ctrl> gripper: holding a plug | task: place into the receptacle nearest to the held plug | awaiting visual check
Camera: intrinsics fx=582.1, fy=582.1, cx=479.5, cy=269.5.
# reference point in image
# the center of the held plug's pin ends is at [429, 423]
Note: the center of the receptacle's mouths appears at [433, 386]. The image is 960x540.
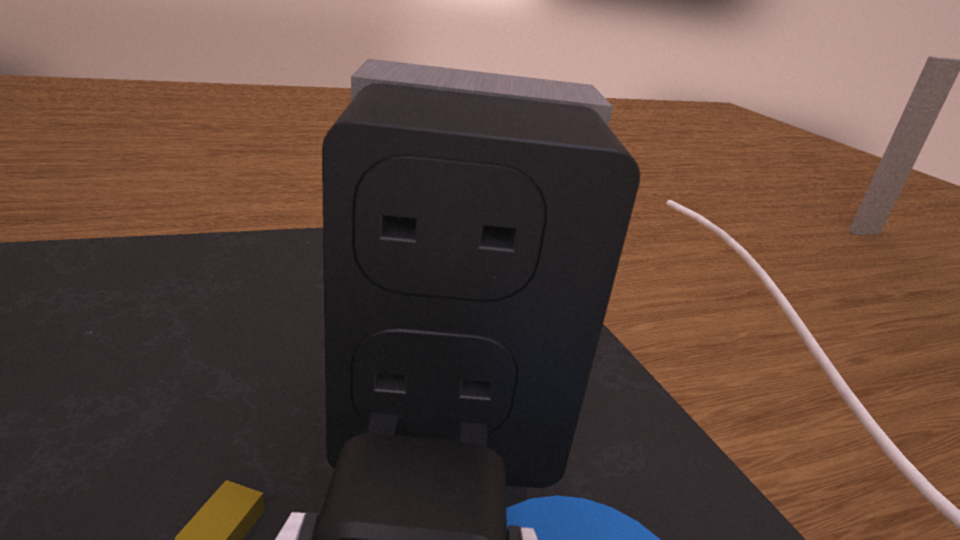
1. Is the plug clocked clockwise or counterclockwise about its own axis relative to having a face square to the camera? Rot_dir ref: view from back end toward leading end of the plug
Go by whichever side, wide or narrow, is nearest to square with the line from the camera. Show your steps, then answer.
Across its leading end, its midline runs from [372, 417] to [486, 429]
Square to the camera, that would run from [372, 416] to [485, 430]
So it's rolled about 2° counterclockwise
So: counterclockwise

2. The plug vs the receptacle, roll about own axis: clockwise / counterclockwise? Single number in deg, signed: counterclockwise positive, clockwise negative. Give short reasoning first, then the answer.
Across its leading end, its midline runs from [372, 417] to [486, 429]
Matched to the receptacle, that would run from [372, 417] to [486, 429]
So it's rolled about 0°
So: 0

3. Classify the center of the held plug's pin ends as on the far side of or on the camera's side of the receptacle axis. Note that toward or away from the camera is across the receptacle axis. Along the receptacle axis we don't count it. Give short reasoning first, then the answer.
Leading end at [429, 423], receptacle at [433, 386]
Gap along the axis ≈ 7.7 mm
Pushed straight in, it lands at [431, 402]
Its miss has a component of 15.8 px away from the camera
Scale that way ≈ 3.01 px/mm
Offset = 15.8 / 3.01 = 5.2 mm
So: far side

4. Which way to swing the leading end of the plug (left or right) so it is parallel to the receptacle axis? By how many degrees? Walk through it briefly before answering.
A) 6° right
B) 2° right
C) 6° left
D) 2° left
Leading end at [429, 423]
30 mm back along its center line: [414, 526]
If it were straight, that would be at [420, 528]
The difference has a component of 6.0 px left
At about 4.94 px/mm, that's 6.0 / 4.94 = 1.2 mm
Its back end leans asin(1.2 / 30) = 2° that way, so its leading end points right
So: D

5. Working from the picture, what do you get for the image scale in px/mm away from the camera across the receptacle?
3.1

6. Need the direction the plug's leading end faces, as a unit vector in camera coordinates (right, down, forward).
[0.02, -0.46, 0.89]

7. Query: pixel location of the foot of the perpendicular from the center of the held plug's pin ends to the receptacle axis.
[431, 407]
